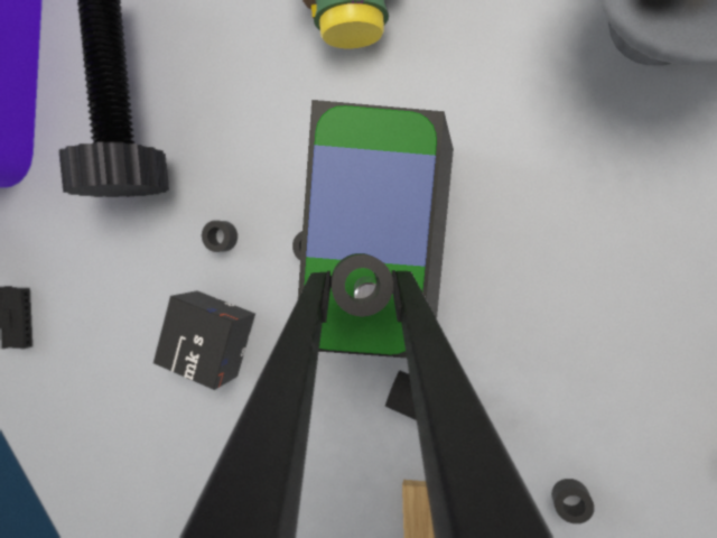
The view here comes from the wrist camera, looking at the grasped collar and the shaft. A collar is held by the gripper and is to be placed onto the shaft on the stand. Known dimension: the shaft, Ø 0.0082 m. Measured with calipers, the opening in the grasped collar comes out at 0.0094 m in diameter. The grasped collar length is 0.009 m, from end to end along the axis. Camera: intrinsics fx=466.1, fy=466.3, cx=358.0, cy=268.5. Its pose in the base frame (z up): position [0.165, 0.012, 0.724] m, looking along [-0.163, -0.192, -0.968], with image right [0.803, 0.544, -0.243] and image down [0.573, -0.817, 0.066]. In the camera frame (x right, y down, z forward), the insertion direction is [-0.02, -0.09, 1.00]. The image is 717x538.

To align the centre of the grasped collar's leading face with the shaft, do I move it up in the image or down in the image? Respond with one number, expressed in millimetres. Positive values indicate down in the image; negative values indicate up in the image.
4
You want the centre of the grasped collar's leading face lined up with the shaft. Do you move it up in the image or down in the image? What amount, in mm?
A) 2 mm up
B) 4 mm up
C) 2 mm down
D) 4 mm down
D
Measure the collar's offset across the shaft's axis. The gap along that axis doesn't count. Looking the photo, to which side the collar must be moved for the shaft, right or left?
Right
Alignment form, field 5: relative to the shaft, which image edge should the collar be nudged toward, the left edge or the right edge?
Right edge
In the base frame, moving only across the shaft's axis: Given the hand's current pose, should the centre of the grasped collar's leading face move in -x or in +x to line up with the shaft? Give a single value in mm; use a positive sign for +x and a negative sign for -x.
5
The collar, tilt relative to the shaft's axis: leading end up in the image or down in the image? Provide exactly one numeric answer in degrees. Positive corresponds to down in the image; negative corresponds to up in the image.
0
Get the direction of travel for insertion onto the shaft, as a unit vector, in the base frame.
[-0.23, -0.13, -0.97]
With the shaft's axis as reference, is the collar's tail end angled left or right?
Right
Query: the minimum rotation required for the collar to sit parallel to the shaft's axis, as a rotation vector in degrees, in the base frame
[3, -3, 0]
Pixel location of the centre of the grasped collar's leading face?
(359, 281)
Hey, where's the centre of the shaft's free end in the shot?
(368, 296)
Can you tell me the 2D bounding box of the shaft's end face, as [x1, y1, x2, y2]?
[356, 284, 381, 308]
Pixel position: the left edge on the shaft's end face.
(356, 296)
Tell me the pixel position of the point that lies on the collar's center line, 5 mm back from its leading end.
(361, 284)
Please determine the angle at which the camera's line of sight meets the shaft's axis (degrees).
9°
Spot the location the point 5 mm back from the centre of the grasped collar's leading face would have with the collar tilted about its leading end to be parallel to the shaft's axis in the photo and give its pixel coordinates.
(359, 284)
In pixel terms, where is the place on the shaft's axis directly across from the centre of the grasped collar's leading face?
(368, 297)
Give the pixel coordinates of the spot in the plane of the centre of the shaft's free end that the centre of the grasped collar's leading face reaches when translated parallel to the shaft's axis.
(359, 281)
